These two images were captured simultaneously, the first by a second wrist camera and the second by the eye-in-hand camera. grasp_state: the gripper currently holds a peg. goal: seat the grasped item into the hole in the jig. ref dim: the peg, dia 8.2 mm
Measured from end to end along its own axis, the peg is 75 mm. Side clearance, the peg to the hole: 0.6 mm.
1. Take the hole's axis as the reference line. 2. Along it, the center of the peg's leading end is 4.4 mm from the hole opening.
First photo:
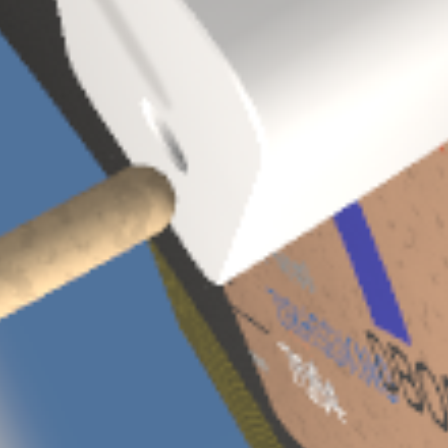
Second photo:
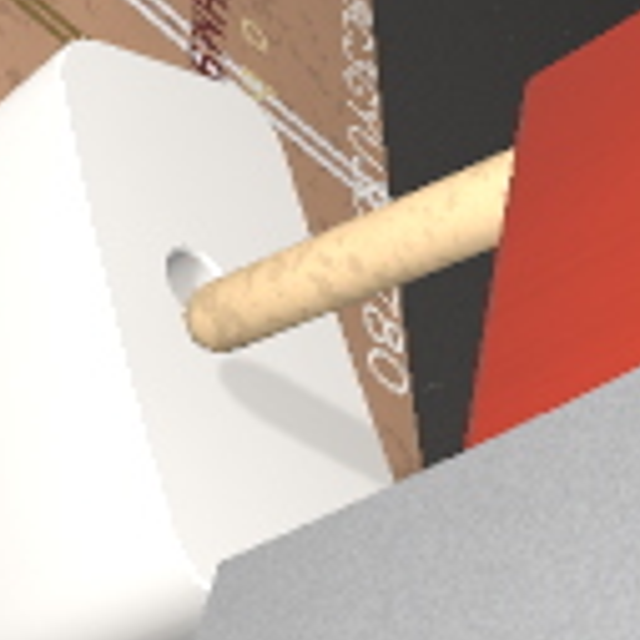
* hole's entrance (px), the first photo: (164, 136)
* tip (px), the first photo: (170, 185)
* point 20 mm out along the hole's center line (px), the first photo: (32, 217)
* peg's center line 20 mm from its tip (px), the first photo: (23, 264)
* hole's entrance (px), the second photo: (198, 284)
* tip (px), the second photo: (196, 327)
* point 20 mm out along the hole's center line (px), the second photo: (312, 209)
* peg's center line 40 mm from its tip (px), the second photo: (478, 208)
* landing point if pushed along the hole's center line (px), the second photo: (171, 342)
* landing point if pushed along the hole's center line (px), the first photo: (201, 165)
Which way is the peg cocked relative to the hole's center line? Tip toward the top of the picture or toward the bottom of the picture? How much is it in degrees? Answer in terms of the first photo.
down, 3°
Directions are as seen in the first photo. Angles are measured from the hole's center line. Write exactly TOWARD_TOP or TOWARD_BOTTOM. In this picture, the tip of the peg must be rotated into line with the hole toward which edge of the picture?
TOWARD_TOP
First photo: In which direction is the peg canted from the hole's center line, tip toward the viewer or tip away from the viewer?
away
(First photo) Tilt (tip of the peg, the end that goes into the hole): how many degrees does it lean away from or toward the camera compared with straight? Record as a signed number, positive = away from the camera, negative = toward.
7°
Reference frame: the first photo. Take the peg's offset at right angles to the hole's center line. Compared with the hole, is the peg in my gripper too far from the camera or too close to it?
It's too close to the camera.
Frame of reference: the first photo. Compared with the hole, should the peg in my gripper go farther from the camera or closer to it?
It should go farther from the camera.
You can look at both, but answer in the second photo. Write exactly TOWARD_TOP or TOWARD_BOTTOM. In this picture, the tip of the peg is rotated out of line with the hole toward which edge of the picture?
TOWARD_TOP
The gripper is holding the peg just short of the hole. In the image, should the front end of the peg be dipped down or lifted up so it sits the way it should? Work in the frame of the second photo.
down
